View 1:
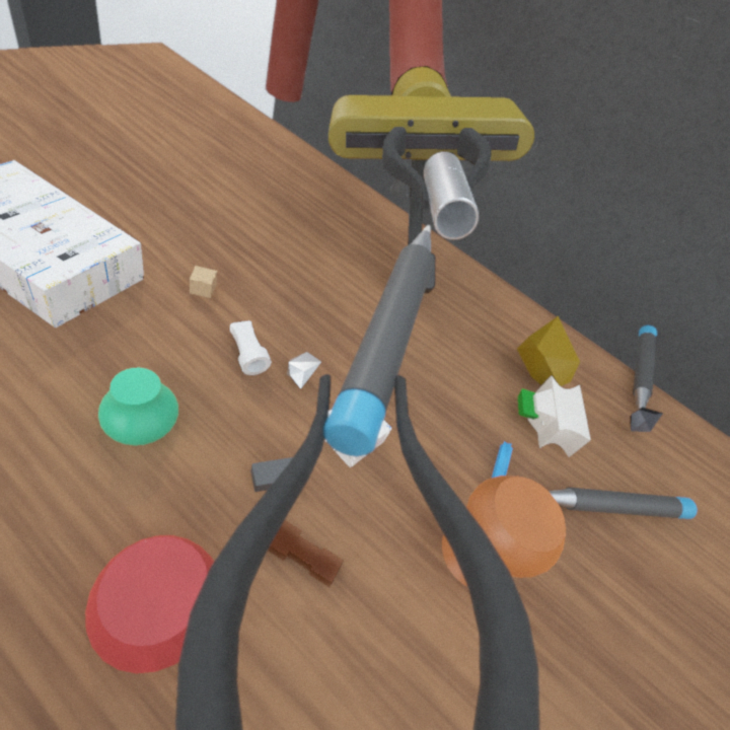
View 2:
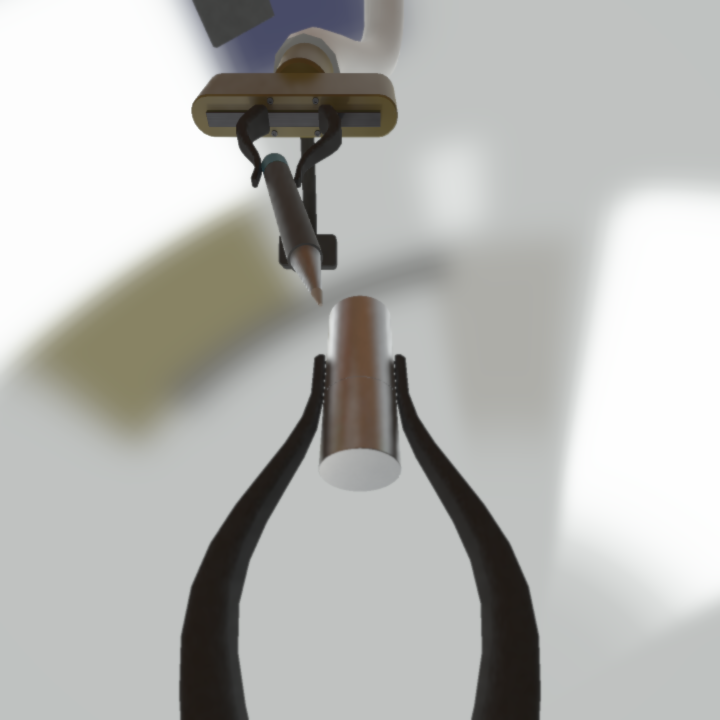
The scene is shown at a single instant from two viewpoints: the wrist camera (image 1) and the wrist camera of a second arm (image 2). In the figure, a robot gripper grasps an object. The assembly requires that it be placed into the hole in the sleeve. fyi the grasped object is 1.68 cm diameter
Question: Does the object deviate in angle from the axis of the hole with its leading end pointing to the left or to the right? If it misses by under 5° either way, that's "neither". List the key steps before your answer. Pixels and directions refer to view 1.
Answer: Leading end at [428, 226]
50 mm back along its center line: [410, 274]
If it were straight, that would be at [438, 279]
The difference has a component of 26.0 px to the left
At about 2.21 px/mm, that's 26.0 / 2.21 = 11.8 mm
Its back end leans asin(11.8 / 50) = 14° that way, so its leading end points to the right
Final answer: right
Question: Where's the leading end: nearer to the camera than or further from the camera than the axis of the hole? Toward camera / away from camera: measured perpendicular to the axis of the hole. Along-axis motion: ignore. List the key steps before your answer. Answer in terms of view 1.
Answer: Leading end at [428, 226], hole at [456, 219]
Gap along the axis ≈ 9.9 mm
Pushed straight in, it lands at [426, 218]
Its miss has a component of 10.0 px nearer to the camera
Scale that way ≈ 1.66 px/mm
Offset = 10.0 / 1.66 = 6.0 mm
Final answer: nearer
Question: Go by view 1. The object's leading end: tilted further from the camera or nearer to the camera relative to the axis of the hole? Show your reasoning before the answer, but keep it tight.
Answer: Leading end at [428, 226]
50 mm back along its center line: [410, 274]
If it were straight, that would be at [438, 279]
The difference has a component of 9.5 px nearer to the camera
At about 1.84 px/mm, that's 9.5 / 1.84 = 5.2 mm
Its back end leans asin(5.2 / 50) = 6° that way, so its leading end points further from the camera
Final answer: further
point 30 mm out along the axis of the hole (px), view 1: [464, 247]
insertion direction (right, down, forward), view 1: [0.01, -0.69, 0.72]
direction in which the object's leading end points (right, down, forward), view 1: [0.26, -0.65, 0.71]
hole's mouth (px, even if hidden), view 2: [359, 319]
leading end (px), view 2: [320, 305]
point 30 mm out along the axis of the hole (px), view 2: [359, 275]
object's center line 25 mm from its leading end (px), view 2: [309, 272]
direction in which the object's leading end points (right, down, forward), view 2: [0.26, 0.68, -0.69]
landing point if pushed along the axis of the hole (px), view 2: [319, 320]
